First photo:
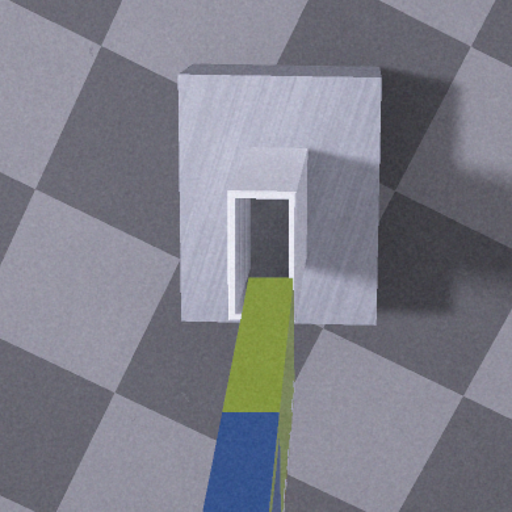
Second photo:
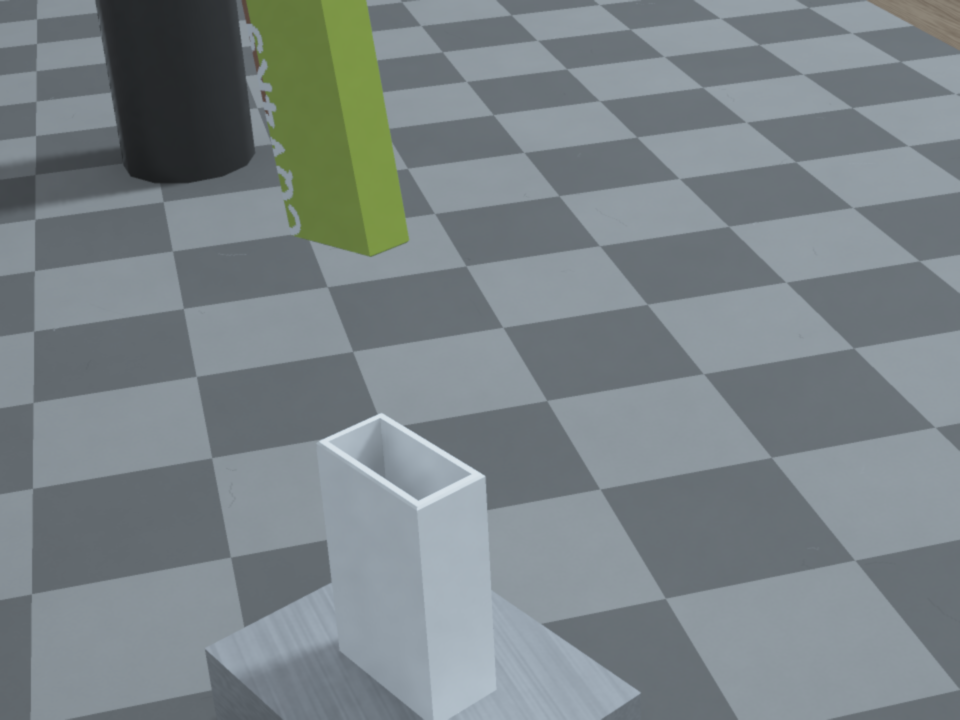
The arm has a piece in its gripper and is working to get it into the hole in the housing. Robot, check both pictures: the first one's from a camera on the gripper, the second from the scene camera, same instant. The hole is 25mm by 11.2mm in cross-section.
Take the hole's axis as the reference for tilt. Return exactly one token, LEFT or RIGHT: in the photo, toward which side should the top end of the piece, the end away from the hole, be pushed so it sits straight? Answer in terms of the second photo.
RIGHT
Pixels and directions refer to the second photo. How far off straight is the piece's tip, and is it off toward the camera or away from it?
6°, toward the camera
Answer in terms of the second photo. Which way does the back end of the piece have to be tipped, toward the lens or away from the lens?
Toward the lens
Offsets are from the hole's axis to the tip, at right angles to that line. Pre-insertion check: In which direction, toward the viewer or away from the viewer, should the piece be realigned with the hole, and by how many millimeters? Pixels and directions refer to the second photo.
Away from the viewer, 3.2 mm
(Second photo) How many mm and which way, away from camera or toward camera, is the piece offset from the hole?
3.2 mm toward the camera.
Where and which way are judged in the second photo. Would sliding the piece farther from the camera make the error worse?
No
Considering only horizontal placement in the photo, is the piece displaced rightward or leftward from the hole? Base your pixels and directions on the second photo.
It's displaced leftward.
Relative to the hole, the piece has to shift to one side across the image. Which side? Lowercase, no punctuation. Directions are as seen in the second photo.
right
